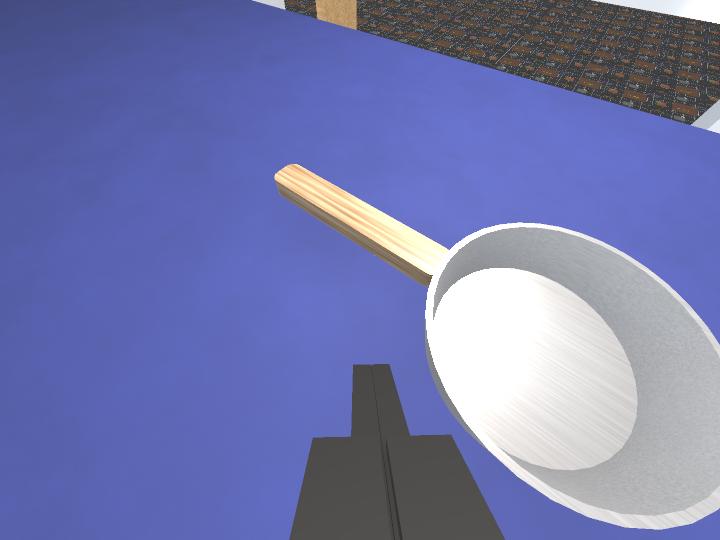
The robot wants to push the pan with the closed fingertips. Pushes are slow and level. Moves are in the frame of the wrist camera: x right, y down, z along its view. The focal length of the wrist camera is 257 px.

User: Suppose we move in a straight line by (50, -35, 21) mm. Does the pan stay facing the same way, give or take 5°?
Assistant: No.
